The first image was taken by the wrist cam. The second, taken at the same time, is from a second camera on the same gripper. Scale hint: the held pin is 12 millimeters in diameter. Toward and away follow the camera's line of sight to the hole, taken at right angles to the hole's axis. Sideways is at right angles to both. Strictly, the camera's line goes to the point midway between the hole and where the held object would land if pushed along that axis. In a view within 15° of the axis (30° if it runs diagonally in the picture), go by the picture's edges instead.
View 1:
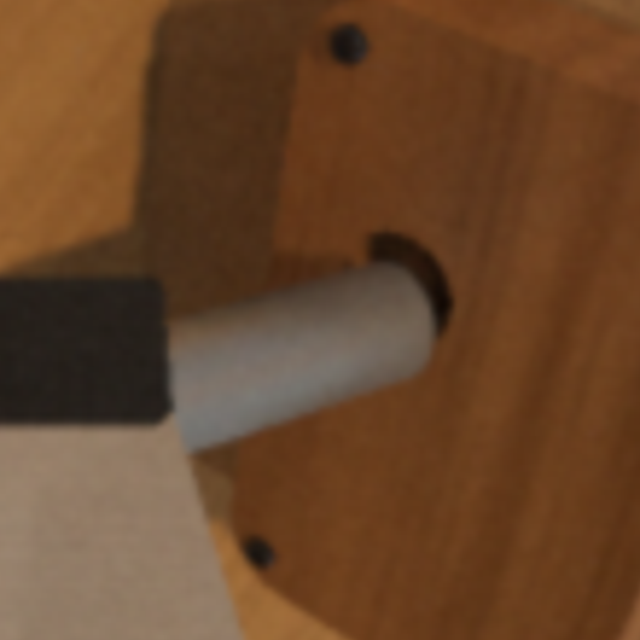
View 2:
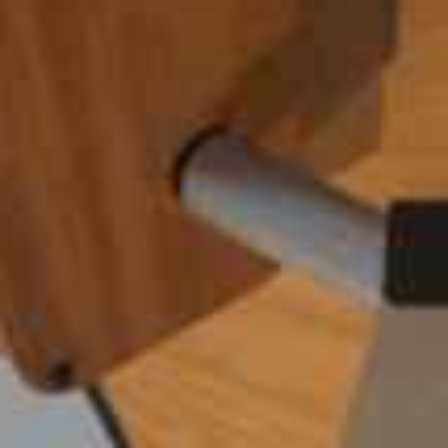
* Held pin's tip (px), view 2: (202, 168)
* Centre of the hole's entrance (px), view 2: (209, 165)
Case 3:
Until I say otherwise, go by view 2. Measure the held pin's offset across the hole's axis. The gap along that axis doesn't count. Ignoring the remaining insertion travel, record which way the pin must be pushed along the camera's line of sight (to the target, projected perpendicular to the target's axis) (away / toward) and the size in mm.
Away, 2.2 mm
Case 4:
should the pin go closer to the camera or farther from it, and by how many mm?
farther from the camera, 2.2 mm
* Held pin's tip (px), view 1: (403, 315)
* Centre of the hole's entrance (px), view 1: (398, 289)
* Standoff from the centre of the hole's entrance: 1.4 mm
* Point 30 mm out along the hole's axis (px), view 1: (211, 429)
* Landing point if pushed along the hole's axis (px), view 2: (196, 162)
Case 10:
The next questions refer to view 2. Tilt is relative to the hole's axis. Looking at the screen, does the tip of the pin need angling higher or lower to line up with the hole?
Higher
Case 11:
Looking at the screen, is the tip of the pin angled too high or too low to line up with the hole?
Too low
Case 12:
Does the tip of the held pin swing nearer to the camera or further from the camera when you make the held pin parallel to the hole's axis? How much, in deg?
11° further
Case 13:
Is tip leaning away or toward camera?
toward
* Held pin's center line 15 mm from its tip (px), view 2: (294, 217)
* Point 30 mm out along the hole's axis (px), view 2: (351, 296)
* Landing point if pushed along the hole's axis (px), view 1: (411, 309)
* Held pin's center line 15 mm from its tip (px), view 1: (285, 354)
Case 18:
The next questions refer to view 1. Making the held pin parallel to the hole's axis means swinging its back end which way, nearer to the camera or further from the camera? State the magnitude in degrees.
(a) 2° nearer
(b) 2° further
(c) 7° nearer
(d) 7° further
c
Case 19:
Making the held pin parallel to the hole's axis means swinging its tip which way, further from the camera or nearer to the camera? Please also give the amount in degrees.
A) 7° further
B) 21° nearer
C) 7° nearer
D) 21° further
A
